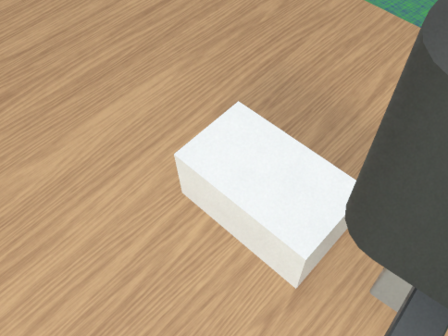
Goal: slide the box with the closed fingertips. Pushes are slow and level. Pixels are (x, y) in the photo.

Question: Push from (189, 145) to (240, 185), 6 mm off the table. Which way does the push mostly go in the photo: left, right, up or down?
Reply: right

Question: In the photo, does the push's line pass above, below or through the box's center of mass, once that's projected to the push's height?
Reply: Through it

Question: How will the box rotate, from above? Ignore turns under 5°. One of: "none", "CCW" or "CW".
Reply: none
